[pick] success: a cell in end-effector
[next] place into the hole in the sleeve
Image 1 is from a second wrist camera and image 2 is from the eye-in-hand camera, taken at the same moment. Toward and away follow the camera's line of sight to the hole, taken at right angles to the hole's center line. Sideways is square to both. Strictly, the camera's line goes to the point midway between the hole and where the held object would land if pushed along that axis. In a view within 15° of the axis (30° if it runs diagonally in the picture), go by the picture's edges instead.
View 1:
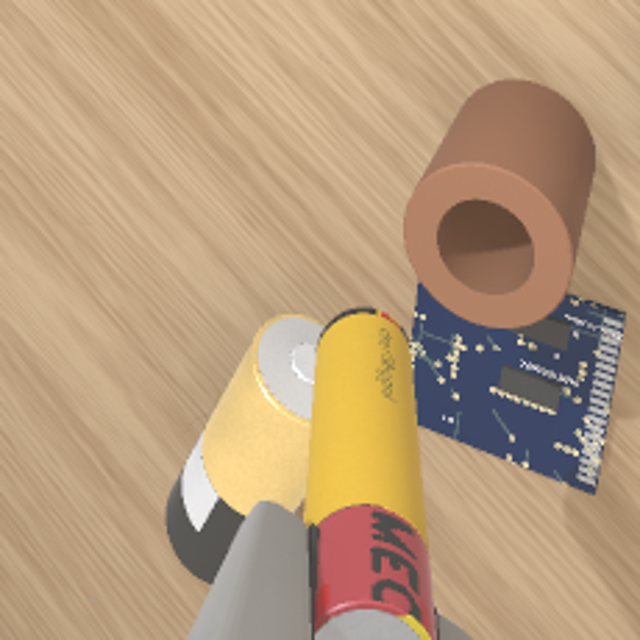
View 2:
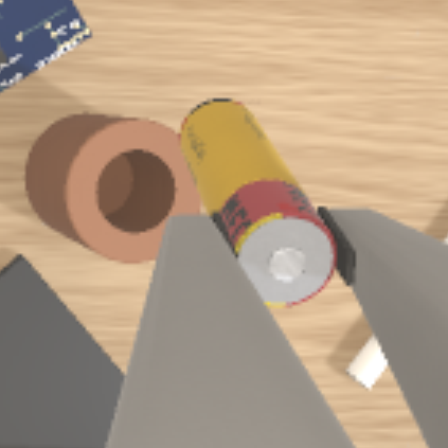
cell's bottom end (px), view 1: [363, 353]
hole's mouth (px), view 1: [484, 247]
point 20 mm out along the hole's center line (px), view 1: [455, 323]
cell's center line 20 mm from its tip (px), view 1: [364, 449]
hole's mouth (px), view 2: [136, 191]
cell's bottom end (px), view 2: [218, 135]
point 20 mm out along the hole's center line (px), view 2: [172, 202]
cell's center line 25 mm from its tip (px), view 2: [247, 189]
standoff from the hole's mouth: 23.9 mm
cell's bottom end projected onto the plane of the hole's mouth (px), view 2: [170, 129]
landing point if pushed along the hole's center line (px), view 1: [410, 260]
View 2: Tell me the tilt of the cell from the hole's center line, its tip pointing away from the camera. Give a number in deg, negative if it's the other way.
8.7
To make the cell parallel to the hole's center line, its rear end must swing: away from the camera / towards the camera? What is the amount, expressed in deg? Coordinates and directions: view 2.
8.7° away
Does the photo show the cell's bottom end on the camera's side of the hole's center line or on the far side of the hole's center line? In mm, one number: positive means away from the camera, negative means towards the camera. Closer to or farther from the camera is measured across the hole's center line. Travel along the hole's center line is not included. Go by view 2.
4.3
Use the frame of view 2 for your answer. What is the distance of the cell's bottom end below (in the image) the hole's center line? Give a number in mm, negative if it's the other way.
-13.6
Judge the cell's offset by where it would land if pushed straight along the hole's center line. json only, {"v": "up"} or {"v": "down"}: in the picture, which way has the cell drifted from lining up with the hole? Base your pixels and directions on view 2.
{"v": "up"}
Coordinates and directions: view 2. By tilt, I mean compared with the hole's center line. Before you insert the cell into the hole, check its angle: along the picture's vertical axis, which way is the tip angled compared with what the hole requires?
Up
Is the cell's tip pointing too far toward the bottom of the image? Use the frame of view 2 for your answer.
No
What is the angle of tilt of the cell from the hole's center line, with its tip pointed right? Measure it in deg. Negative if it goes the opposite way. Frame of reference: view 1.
-16.6
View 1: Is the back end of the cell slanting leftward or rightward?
It slants rightward.
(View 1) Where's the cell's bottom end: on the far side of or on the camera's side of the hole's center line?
far side
